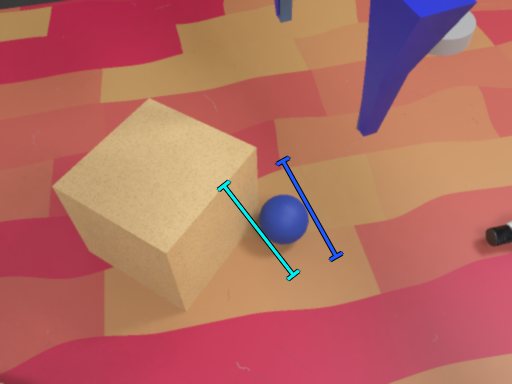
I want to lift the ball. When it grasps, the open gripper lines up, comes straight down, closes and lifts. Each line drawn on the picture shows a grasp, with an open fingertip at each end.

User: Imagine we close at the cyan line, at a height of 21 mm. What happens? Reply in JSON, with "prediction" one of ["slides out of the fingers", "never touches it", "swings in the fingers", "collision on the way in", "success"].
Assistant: {"prediction": "collision on the way in"}
